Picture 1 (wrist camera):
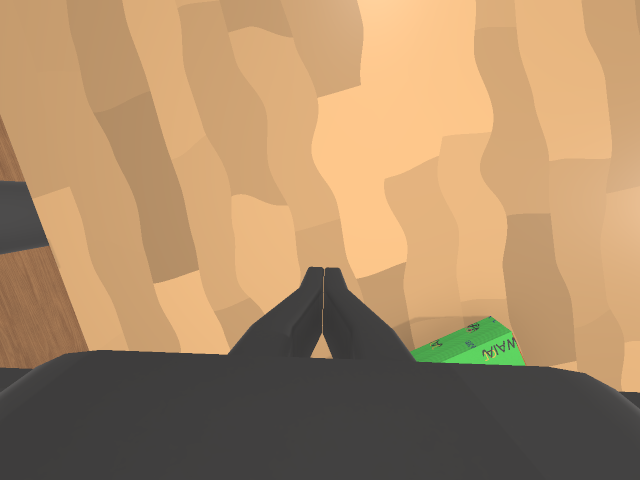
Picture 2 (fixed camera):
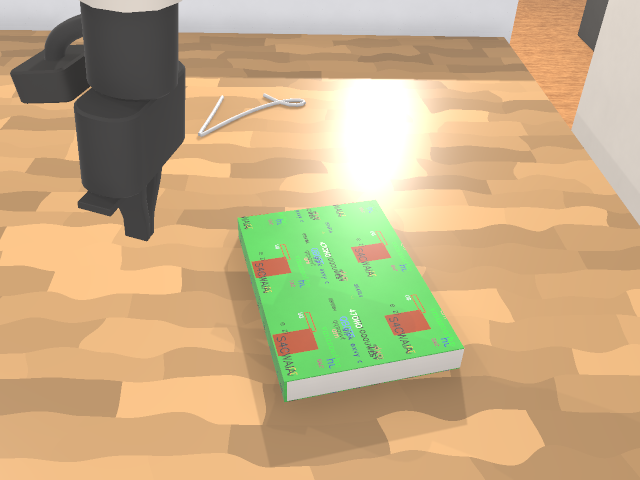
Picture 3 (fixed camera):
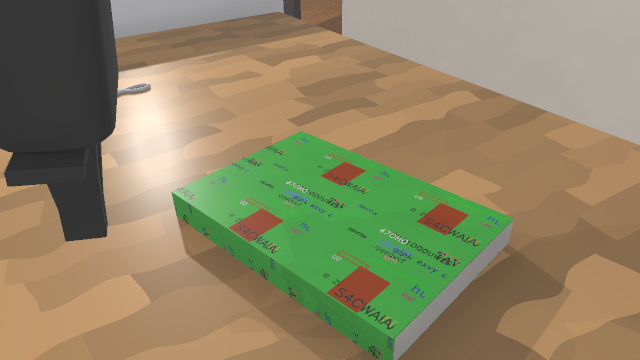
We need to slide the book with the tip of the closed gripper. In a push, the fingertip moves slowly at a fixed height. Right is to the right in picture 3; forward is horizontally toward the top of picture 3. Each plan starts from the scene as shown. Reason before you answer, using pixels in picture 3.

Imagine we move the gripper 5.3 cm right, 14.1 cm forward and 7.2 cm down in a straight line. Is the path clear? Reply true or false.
Path of the gripper's tip: [87, 231] to [240, 195]
Height above the table: 8.0 cm to 0.8 cm
After 12.8 cm, a finger hits the book at [227, 196].
Answer: false

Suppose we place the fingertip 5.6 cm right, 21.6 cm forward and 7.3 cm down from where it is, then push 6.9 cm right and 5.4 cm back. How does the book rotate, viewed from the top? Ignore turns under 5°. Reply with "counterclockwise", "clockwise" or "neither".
Center of mass: [333, 217]
Path: [253, 154] to [325, 182]
Looking along the push, its line passes 4.4 cm left of the center of mass.
Pushing on the left turns it clockwise.
Answer: clockwise

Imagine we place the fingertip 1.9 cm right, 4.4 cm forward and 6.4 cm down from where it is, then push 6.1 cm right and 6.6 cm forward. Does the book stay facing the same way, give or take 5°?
Center of mass: [333, 217]
Path: [168, 266] to [268, 209]
Looking along the push, its line passes 4.3 cm left of the center of mass.
Pushing on the left turns it clockwise.
Answer: No

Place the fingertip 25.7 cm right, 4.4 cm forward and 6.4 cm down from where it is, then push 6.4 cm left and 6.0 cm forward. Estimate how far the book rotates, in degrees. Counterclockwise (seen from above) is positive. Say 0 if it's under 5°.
Center of mass: [333, 217]
Path: [524, 261] to [413, 210]
Looking along the push, its line passes 4.4 cm right of the center of mass.
Pushing on the right turns it counterclockwise.
Answer: 13

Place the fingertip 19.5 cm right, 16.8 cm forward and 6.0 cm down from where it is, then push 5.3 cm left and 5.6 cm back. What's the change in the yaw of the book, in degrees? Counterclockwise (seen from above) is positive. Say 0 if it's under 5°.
Center of mass: [333, 217]
Path: [404, 164] to [347, 201]
Looking along the push, its line passes 0.1 cm left of the center of mass.
That leaves almost no lever to turn it.
Answer: 0

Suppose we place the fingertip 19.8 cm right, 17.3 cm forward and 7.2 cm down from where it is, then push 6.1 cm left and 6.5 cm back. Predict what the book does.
Center of mass: [333, 217]
Path: [406, 173] to [340, 216]
The line of the push goes through the center of mass.
That leaves almost no lever to turn it.
Answer: It slides along with almost no turn.
